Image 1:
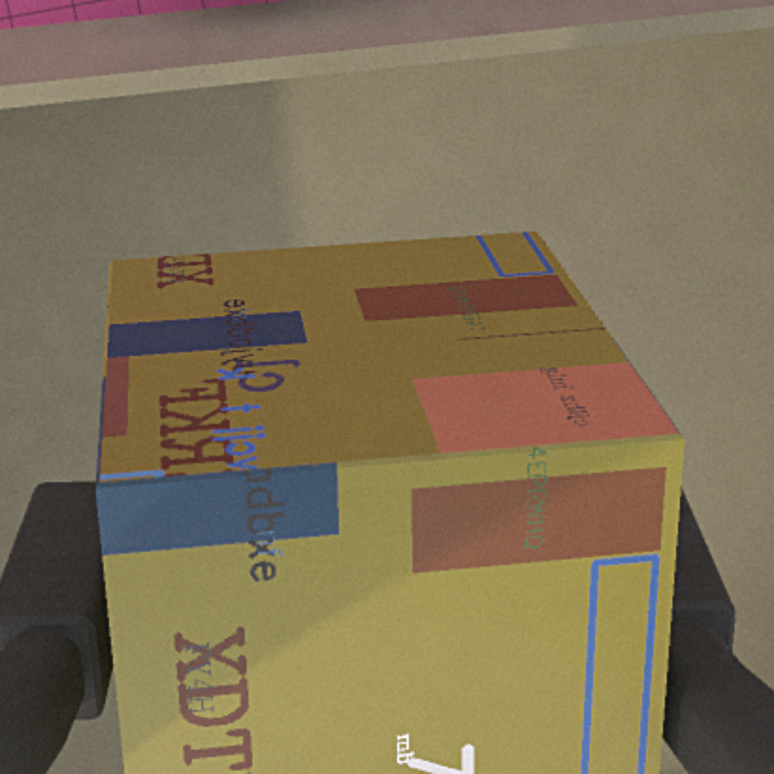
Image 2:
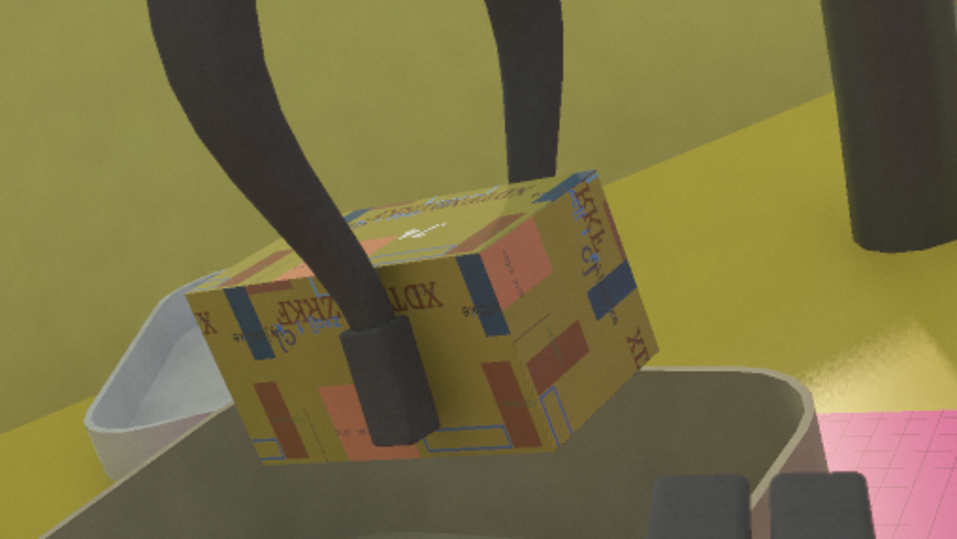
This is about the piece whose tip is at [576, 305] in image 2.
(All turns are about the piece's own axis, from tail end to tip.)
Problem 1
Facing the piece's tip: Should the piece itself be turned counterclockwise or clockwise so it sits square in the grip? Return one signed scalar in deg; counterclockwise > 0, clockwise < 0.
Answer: -6.9
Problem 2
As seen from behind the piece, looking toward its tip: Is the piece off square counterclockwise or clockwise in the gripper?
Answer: Clockwise
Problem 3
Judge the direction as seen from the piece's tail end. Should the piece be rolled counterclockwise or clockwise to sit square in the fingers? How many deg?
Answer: Counterclockwise, 6.9°
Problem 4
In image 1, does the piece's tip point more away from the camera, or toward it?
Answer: Toward
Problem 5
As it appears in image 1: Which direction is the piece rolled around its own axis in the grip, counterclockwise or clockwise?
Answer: Counterclockwise
